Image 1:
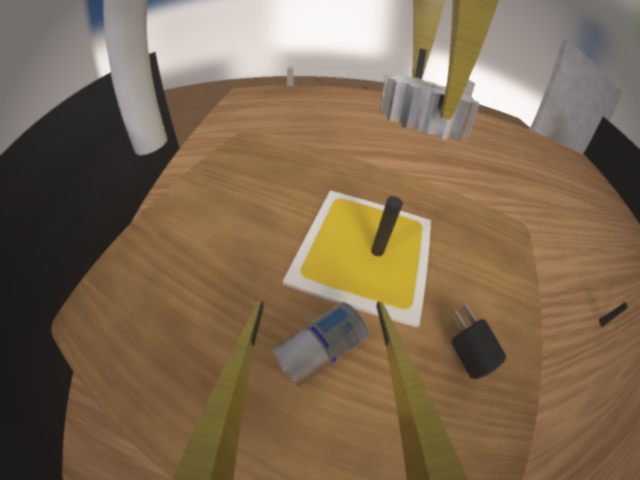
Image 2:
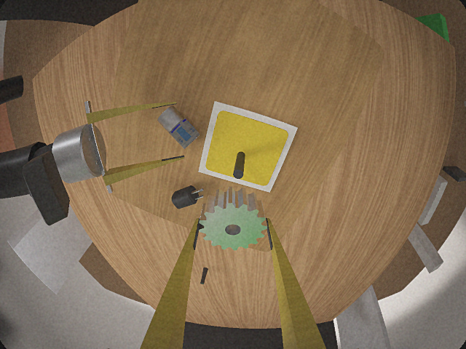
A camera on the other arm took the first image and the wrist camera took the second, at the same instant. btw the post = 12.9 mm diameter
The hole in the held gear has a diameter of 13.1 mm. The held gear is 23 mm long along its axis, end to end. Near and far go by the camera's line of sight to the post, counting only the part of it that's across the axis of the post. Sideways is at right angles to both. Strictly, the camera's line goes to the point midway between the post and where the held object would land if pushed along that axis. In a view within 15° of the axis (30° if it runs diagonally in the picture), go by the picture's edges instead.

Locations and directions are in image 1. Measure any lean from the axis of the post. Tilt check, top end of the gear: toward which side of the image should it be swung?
Right
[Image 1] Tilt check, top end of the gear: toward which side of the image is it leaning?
Left
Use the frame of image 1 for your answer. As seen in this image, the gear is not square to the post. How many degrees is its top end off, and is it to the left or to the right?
2 degrees, to the left
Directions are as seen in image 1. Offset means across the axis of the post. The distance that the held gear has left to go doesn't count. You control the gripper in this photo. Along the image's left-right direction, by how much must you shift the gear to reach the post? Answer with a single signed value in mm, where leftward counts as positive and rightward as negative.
+3 mm
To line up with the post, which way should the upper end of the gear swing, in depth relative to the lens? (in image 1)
Toward the lens
